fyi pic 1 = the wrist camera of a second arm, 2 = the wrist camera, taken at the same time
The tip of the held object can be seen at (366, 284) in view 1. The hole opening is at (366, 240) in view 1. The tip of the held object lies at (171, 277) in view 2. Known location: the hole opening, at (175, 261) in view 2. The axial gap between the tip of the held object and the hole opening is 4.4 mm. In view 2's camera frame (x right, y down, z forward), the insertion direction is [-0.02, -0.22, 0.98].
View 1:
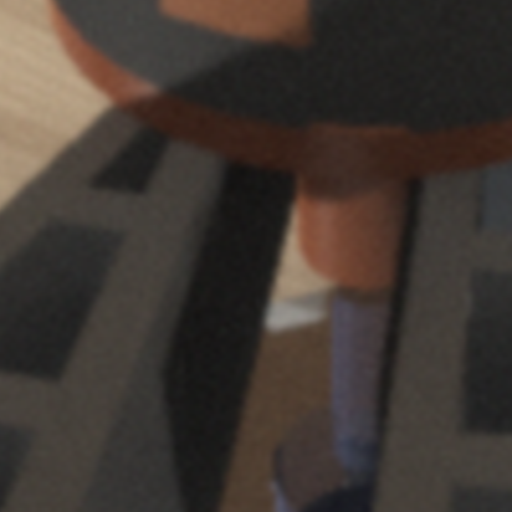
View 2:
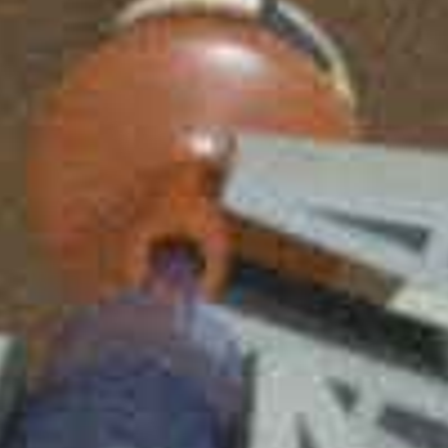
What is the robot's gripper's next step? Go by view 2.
It's lined up and straight, so push it straight in.
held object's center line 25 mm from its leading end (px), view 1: (368, 486)
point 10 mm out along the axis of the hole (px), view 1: (367, 335)
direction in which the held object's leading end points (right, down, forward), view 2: [-0.01, -0.22, 0.98]
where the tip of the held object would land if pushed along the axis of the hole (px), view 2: (175, 261)
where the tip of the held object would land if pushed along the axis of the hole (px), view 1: (366, 240)
